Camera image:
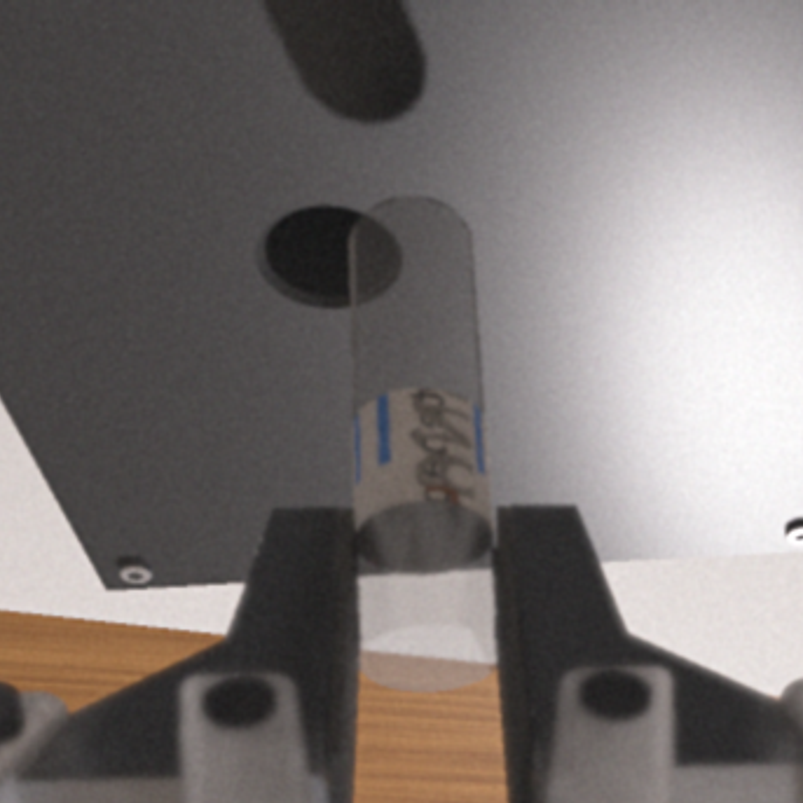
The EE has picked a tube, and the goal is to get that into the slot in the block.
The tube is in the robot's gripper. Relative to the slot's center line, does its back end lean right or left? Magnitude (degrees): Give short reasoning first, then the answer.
Leading end at (410, 236)
30 mm back along its center line: (423, 520)
If it were straight, that would be at (416, 519)
The difference has a component of 7.2 px right
At about 12.7 px/mm, that's 7.2 / 12.7 = 0.6 mm
Its back end leans asin(0.6 / 30) = 1° that way, so its leading end points left
Final answer: 1 deg right

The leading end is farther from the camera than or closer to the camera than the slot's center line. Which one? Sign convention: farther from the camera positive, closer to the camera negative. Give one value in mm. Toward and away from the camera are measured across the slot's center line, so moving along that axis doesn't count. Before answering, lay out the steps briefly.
Leading end at (410, 236), slot at (329, 259)
Gap along the axis ≈ 8.0 mm
Pushed straight in, it lands at (409, 170)
Its miss has a component of 90.8 px closer to the camera
Scale that way ≈ 7.74 px/mm
Offset = 90.8 / 7.74 = 11.7 mm
Final answer: -11.7

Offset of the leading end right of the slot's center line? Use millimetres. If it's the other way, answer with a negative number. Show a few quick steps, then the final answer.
Leading end at (410, 236), slot at (329, 259)
Gap along the axis ≈ 8.0 mm
Pushed straight in, it lands at (409, 170)
Its miss has a component of 80.3 px right
Scale that way ≈ 10.6 px/mm
Offset = 80.3 / 10.6 = 7.6 mm
Final answer: 7.6

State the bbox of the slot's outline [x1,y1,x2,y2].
[264, 212, 393, 303]

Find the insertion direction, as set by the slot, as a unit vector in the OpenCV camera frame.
[-0.05, -0.88, 0.48]

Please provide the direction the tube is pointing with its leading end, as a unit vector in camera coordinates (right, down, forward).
[-0.06, -0.88, 0.47]

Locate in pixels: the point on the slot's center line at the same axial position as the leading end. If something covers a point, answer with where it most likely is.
(328, 322)
